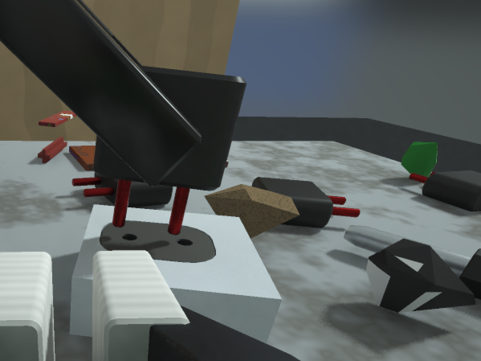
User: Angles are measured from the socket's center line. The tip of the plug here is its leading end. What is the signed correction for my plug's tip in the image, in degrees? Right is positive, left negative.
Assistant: 2°

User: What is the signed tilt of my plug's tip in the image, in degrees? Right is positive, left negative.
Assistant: -2°

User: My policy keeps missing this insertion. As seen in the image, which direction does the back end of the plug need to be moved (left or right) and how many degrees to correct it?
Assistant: Left, 2 degrees

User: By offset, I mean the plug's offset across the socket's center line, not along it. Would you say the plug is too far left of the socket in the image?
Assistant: Yes

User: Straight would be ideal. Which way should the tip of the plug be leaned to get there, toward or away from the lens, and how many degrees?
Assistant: Away from the lens, 5°

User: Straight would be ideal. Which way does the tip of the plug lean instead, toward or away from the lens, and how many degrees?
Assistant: Toward the lens, 5°
